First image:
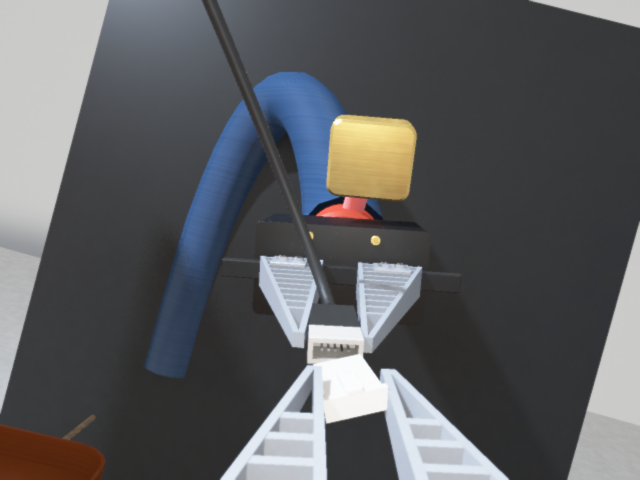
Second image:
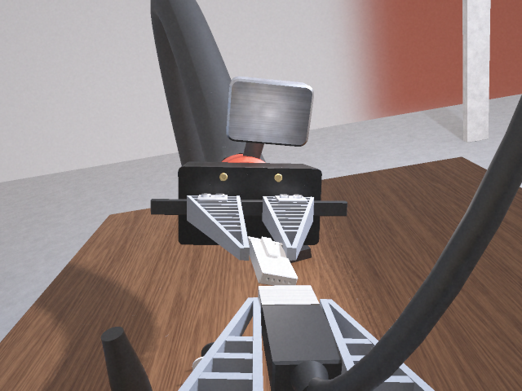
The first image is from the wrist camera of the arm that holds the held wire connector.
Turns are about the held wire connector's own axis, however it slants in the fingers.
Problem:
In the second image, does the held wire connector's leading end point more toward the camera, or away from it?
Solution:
Toward
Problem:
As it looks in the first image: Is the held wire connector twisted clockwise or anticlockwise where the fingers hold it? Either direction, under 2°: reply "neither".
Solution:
Anticlockwise
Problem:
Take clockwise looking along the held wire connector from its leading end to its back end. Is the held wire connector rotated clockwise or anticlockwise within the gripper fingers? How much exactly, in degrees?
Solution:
Clockwise, 14°
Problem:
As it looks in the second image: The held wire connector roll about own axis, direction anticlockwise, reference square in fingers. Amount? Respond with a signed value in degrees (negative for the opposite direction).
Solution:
-14
